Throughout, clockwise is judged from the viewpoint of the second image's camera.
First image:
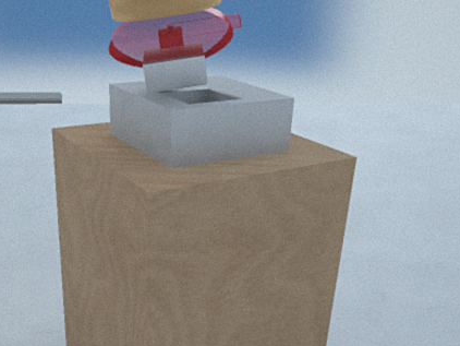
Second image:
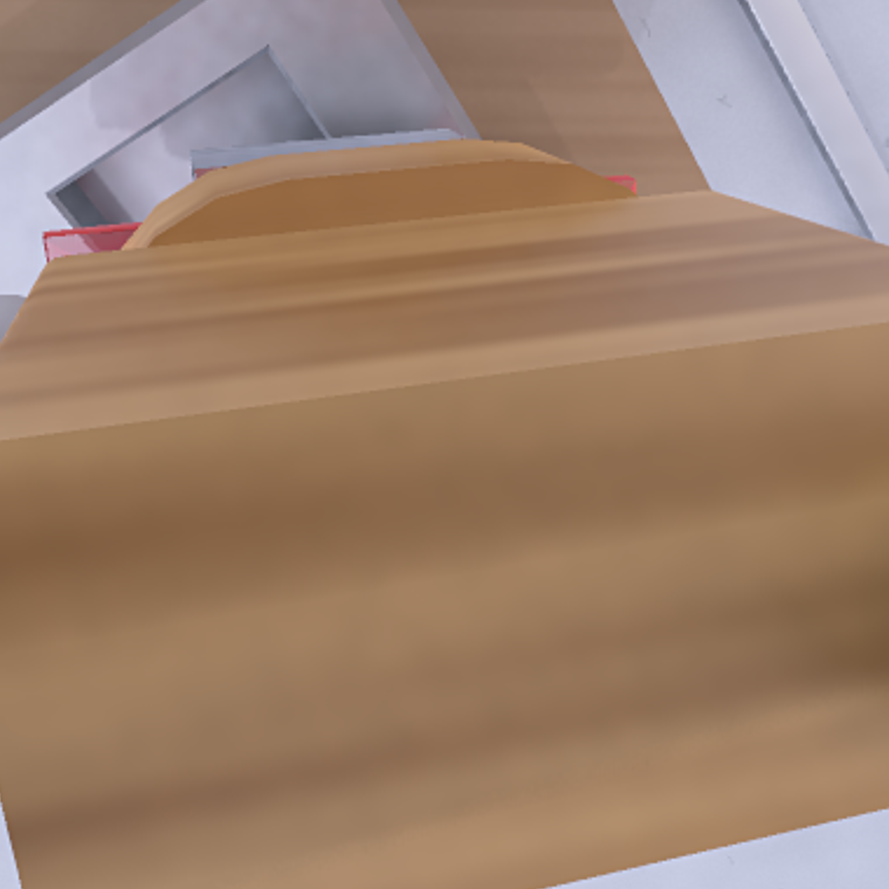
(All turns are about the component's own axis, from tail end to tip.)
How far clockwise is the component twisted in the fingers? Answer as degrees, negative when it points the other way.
-3
